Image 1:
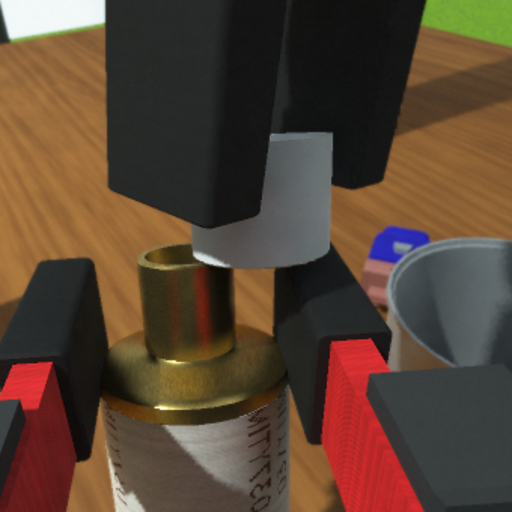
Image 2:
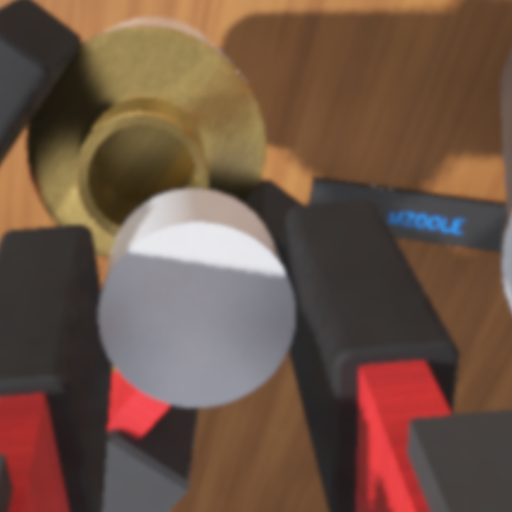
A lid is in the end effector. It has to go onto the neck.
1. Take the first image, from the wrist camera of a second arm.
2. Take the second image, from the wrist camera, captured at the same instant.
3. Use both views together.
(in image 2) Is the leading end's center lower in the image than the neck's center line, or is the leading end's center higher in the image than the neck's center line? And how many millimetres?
12.4 mm lower
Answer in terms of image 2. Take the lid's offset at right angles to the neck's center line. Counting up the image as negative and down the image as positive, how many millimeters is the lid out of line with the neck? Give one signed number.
+12.4 mm
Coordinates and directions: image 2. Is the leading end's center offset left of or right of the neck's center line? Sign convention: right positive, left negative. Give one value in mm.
6.7
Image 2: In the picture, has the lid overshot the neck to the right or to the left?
It has overshot to the right.
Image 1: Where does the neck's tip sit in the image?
(184, 253)
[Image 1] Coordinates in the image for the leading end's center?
(259, 250)
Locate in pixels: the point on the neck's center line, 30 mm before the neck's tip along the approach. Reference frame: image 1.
(171, 73)
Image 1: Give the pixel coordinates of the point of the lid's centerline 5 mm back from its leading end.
(259, 221)
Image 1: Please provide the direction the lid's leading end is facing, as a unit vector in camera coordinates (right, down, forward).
[0.07, 0.93, 0.35]
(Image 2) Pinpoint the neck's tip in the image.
(142, 179)
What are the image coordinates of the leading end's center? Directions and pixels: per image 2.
(193, 270)
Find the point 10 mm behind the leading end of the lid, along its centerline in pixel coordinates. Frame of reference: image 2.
(195, 295)
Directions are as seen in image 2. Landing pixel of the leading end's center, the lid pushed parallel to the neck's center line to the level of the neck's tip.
(193, 268)
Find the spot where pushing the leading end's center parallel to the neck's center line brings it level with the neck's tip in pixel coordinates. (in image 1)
(259, 256)
